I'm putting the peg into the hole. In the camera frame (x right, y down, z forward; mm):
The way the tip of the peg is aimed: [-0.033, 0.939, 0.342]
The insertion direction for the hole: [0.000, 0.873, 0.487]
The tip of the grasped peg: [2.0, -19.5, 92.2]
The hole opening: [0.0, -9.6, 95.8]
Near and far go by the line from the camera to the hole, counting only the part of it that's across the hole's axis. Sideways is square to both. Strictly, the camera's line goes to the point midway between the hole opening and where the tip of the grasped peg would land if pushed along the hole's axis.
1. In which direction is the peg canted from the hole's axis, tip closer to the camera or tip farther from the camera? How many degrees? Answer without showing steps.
9 degrees closer

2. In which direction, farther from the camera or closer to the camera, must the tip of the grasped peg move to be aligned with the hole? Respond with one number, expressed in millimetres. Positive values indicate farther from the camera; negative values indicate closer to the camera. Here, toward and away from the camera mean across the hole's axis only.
-2

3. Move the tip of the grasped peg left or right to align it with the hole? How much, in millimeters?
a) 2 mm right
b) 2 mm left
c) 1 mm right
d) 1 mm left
b

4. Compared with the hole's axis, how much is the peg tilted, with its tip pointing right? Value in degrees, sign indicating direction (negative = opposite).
-2
